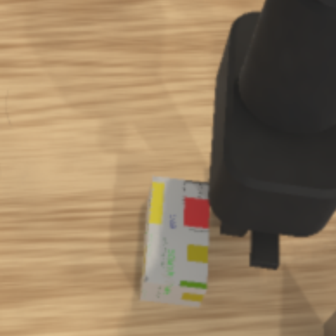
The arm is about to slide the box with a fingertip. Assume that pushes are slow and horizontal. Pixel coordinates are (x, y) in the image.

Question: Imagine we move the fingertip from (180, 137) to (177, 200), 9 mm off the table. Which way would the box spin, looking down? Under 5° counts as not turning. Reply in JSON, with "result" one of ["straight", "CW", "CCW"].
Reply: {"result": "straight"}
